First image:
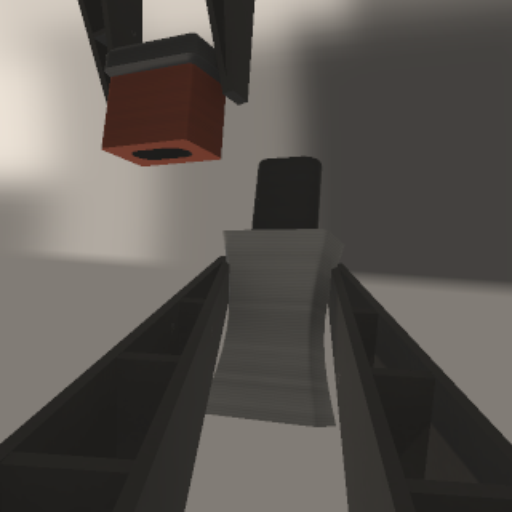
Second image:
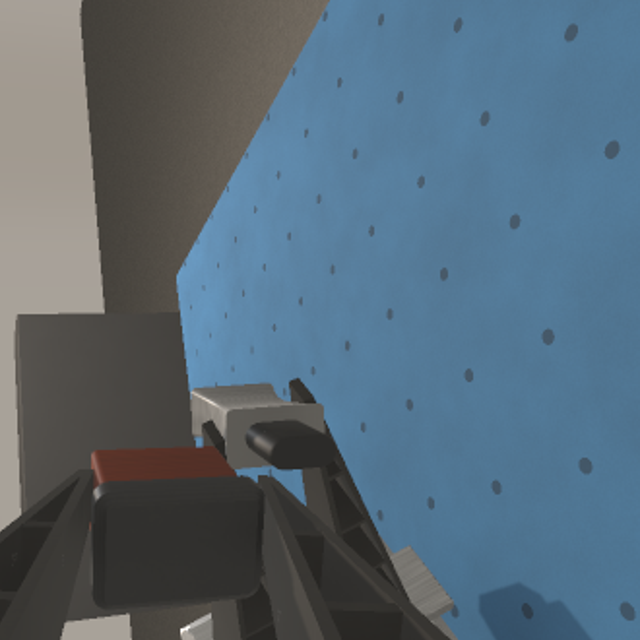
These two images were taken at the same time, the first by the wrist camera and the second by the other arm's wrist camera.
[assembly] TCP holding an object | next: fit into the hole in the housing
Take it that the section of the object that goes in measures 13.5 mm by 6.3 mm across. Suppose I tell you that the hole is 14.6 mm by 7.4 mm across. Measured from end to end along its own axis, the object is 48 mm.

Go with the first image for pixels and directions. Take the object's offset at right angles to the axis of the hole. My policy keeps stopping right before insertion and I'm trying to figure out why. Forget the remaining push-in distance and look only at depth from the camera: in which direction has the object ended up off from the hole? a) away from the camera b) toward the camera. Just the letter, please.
b
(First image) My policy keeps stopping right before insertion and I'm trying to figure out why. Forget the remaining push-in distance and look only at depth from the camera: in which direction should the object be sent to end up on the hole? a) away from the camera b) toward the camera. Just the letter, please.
a
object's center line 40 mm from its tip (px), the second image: (242, 415)
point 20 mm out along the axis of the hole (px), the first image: (152, 244)
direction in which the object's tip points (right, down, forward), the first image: [0.09, -0.93, 0.37]
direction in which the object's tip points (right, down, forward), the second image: [0.22, 0.09, -0.97]
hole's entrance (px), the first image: (161, 154)
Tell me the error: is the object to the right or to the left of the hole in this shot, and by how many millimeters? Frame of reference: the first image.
To the right, 27.2 millimeters
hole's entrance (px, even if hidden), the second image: (154, 489)
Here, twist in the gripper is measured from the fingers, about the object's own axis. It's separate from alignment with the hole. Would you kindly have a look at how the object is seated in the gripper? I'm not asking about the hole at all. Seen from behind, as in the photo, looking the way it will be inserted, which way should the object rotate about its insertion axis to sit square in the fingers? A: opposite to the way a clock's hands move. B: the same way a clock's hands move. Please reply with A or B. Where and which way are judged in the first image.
B
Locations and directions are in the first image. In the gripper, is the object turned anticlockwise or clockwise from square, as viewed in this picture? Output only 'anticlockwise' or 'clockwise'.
anticlockwise
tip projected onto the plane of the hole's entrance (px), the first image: (290, 148)
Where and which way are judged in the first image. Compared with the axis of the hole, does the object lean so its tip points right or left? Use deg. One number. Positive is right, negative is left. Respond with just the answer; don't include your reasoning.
3.1
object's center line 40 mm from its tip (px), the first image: (272, 369)
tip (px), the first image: (290, 162)
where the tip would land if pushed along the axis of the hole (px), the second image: (310, 458)
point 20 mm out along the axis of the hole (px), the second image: (137, 452)
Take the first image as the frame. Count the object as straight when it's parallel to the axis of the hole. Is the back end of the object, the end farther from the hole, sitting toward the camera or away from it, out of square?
Toward the camera
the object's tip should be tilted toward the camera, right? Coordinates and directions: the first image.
yes
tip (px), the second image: (304, 453)
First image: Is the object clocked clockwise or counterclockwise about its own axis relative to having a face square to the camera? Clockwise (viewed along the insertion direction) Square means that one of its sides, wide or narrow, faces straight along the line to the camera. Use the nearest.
counterclockwise
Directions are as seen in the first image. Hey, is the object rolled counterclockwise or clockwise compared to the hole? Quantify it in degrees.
clockwise, 3.1°
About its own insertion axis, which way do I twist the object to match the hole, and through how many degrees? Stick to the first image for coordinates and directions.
Counterclockwise, through 3.1 degrees.
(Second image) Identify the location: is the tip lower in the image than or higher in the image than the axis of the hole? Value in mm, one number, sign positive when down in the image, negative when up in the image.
-3.3
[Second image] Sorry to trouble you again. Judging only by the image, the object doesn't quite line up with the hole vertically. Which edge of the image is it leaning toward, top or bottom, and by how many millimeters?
Top, 3.3 mm
